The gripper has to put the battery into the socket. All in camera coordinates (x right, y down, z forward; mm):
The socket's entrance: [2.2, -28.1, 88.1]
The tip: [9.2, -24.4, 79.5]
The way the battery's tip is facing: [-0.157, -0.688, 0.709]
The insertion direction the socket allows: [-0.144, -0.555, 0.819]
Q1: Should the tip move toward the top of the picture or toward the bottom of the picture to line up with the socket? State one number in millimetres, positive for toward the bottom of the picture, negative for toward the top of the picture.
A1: 2

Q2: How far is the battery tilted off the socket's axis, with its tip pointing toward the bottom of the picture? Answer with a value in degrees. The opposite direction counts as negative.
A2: -9.9

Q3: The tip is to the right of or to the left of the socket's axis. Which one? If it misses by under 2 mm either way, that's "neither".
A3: right

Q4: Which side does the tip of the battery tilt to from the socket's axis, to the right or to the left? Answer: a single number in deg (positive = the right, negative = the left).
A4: -0.8
